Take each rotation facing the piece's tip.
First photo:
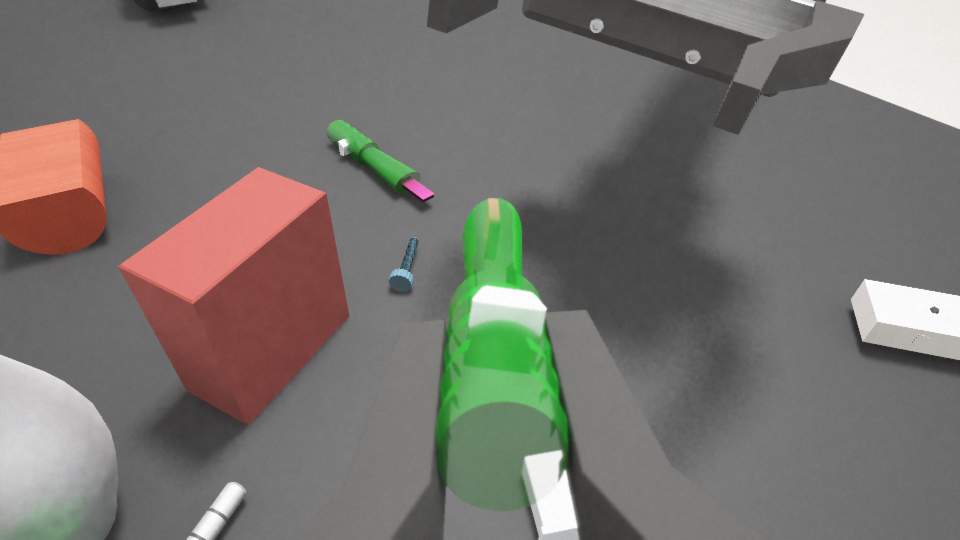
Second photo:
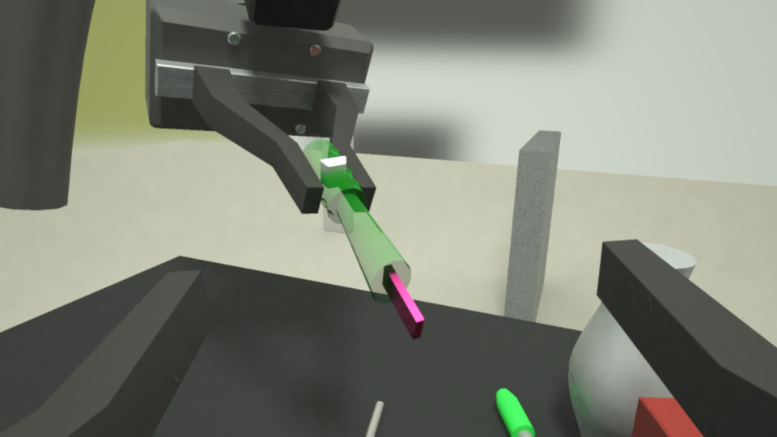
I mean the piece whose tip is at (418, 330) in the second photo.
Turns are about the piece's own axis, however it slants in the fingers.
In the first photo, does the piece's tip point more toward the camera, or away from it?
Away
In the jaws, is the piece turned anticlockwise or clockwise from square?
Anticlockwise
